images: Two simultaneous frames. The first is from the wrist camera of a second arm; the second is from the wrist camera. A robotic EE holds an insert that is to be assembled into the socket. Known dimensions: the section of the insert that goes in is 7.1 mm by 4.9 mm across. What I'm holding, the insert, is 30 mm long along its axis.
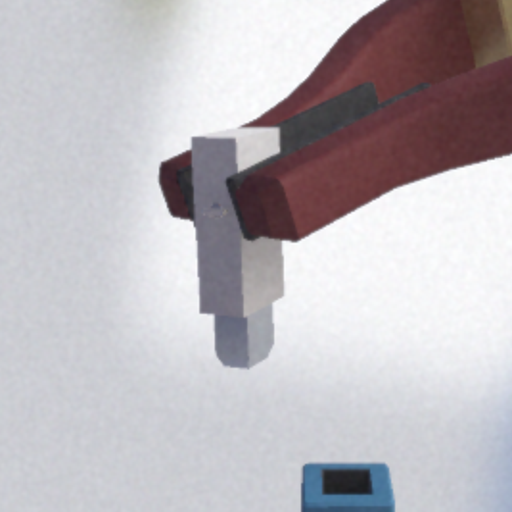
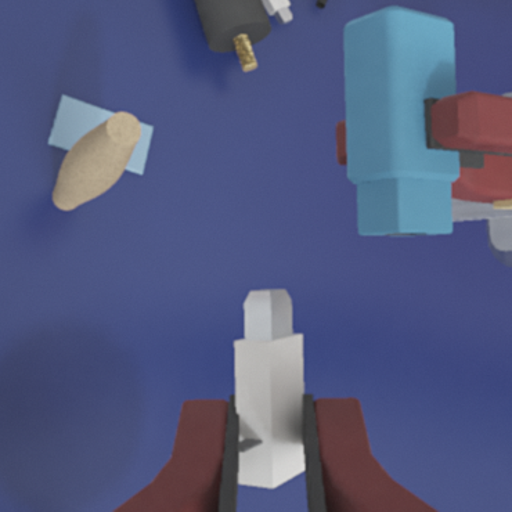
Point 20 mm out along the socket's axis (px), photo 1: [346, 311]
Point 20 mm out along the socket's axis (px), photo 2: [409, 355]

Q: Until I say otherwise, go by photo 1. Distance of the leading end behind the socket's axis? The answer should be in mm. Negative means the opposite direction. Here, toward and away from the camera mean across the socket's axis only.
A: 19.7

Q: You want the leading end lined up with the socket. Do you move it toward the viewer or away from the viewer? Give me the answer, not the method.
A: Toward
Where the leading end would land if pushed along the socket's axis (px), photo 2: [267, 236]
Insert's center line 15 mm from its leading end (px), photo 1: [241, 248]
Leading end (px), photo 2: [268, 290]
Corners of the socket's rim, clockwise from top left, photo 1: [322, 469], [368, 469], [371, 494], [323, 494]

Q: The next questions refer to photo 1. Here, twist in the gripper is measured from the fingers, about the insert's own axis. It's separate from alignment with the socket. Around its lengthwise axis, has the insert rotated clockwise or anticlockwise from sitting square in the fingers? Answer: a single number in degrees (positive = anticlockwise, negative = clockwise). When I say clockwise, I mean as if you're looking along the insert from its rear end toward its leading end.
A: 29
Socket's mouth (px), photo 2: [405, 234]

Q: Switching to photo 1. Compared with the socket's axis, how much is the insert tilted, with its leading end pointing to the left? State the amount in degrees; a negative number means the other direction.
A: -1
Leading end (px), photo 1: [245, 362]
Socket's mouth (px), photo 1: [346, 481]
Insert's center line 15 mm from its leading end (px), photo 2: [270, 383]
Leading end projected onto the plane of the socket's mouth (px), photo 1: [247, 427]
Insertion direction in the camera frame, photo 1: [0.00, 0.98, 0.19]

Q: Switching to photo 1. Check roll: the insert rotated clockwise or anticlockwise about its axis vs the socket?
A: Clockwise

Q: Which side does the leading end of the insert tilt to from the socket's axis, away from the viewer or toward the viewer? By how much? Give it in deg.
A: 2 degrees away

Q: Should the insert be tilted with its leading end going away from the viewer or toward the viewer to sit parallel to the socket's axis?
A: Toward

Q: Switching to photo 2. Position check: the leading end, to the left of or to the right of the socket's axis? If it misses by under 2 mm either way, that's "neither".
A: Left
